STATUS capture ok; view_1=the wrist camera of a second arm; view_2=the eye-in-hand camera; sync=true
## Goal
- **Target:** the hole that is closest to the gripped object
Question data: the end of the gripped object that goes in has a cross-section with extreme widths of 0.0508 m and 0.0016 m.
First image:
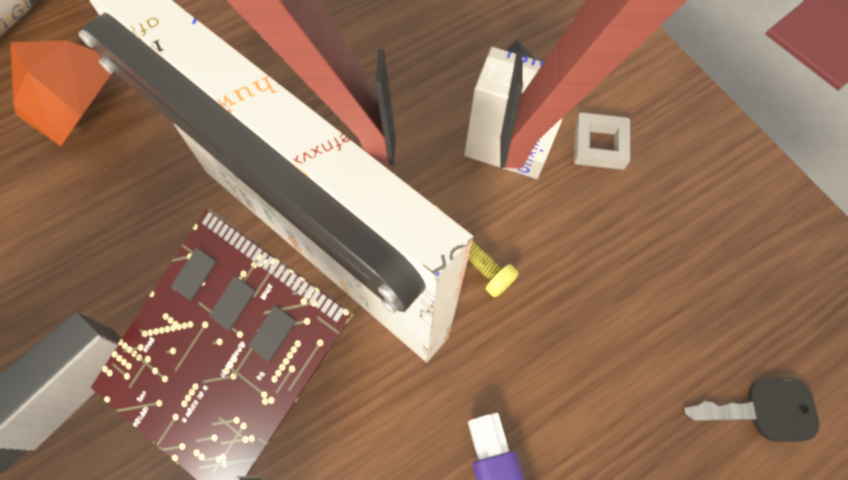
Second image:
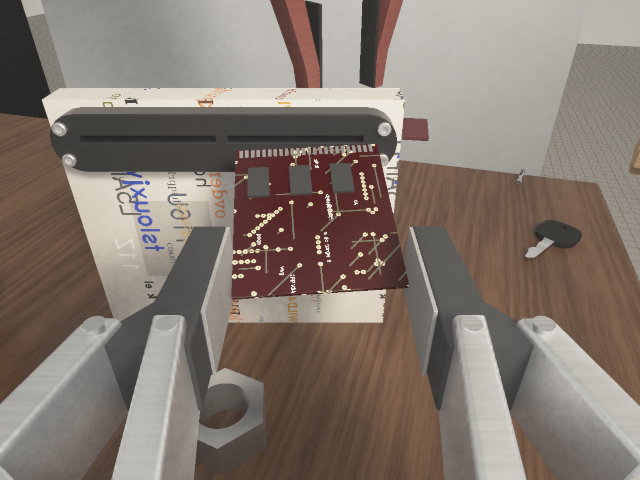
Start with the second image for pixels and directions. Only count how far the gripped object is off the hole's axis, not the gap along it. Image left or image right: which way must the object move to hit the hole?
Image left

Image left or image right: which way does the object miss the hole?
Image right

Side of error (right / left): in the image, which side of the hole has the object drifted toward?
Right

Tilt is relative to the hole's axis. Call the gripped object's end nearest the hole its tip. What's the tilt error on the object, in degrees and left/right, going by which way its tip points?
7° left

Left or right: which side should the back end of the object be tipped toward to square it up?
Left

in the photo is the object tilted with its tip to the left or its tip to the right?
left

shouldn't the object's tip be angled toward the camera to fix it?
no

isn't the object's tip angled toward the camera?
yes

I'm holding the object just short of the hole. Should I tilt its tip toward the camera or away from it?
Away from the camera.

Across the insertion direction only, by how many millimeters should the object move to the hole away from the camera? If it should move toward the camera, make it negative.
+2.0 mm
